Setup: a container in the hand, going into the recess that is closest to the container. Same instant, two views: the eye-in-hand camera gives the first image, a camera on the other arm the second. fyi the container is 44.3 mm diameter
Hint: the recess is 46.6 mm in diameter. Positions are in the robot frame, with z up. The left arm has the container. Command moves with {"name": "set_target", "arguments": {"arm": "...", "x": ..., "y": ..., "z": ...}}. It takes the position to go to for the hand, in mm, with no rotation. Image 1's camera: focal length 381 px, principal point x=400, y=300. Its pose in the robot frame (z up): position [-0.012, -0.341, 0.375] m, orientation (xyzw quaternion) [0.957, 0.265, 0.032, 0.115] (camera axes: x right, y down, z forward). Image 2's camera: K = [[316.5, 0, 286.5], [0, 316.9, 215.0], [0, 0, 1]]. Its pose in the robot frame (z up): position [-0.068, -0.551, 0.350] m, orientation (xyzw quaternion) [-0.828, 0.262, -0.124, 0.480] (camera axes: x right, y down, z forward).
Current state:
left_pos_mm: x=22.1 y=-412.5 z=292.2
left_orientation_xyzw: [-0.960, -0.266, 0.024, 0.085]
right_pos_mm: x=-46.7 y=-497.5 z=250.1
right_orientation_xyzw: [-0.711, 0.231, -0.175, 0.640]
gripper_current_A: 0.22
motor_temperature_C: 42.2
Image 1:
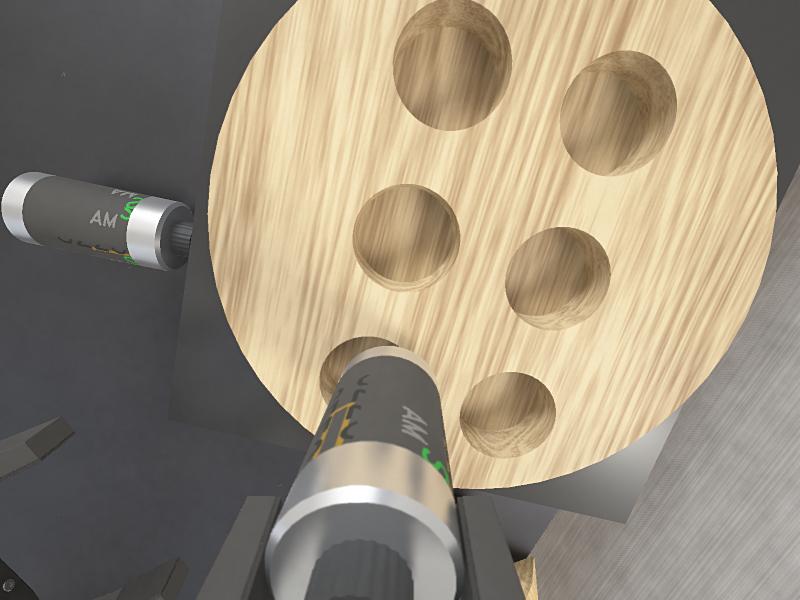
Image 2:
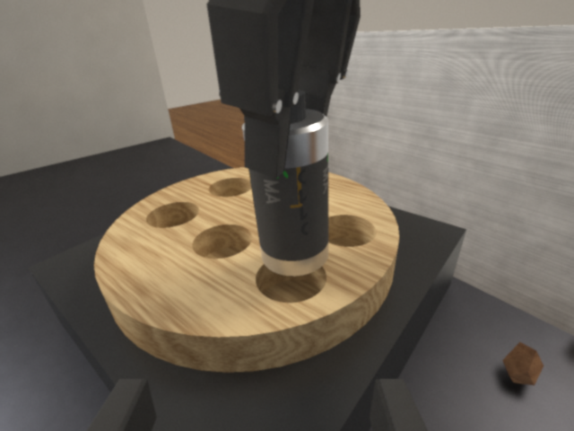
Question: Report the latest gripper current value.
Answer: 0.22 A
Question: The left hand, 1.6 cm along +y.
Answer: {"name": "set_target", "arguments": {"arm": "left", "x": 22.1, "y": -396.5, "z": 292.2}}
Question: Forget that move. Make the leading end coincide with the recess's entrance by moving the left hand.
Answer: {"name": "set_target", "arguments": {"arm": "left", "x": 14.1, "y": -418.4, "z": 281.9}}
